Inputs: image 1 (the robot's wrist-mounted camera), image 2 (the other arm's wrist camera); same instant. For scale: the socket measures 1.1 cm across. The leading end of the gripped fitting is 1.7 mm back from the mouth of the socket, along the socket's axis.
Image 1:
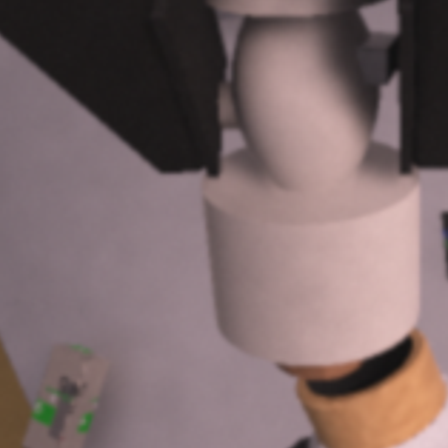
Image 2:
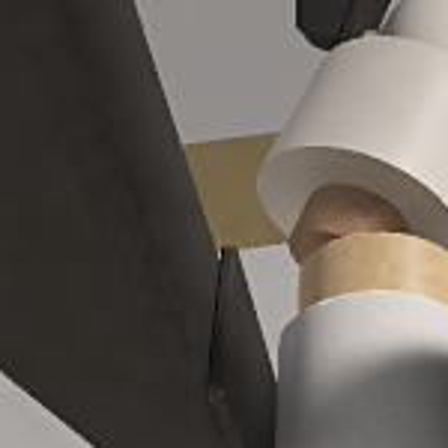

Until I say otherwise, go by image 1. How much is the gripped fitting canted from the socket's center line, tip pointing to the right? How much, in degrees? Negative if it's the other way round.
-18.7
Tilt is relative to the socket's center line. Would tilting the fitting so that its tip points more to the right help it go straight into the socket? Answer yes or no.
yes
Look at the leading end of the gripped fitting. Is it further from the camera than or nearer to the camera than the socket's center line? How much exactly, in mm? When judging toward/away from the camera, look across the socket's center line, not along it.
2 mm further
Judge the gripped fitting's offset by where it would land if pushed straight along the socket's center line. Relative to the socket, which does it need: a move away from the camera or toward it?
toward
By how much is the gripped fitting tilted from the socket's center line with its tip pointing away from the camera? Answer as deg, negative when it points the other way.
8.2
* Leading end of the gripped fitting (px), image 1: [319, 354]
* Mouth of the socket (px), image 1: [359, 361]
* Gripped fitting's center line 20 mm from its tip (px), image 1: [310, 177]
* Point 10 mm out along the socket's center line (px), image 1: [322, 280]
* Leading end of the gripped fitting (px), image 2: [337, 262]
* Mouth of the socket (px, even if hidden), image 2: [380, 274]
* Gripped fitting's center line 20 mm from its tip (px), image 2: [412, 110]
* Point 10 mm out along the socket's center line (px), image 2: [380, 188]
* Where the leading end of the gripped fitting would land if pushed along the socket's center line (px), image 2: [336, 277]
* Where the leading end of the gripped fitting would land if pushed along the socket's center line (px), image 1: [325, 367]
